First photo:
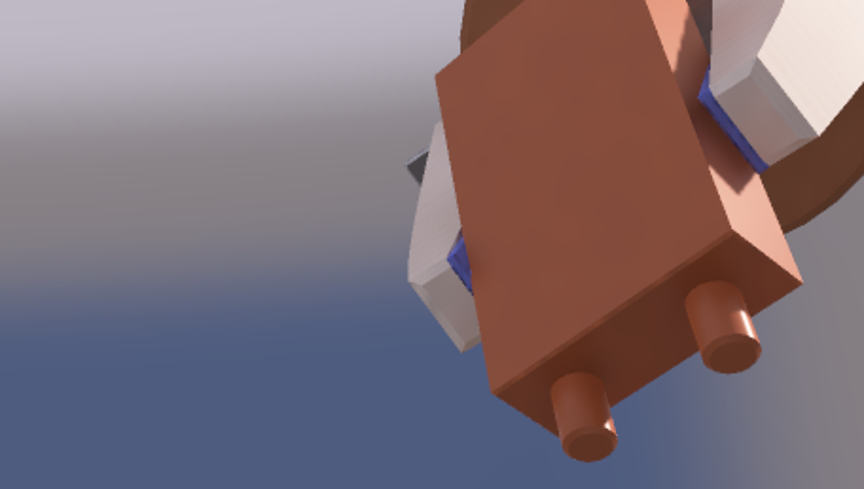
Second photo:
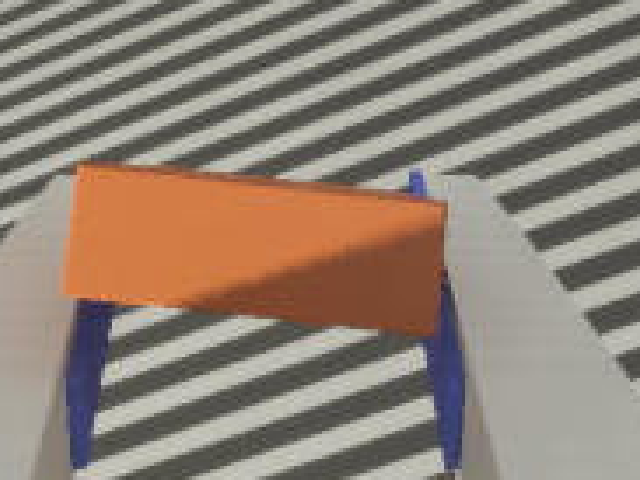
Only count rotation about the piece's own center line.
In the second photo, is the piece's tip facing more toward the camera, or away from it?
Away

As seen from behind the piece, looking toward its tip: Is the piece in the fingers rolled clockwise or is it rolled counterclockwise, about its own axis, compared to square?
Clockwise

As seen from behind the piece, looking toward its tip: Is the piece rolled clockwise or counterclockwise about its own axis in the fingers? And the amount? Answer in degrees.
Clockwise, 6 degrees

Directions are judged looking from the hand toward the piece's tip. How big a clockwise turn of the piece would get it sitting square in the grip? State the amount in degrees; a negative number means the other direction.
-6
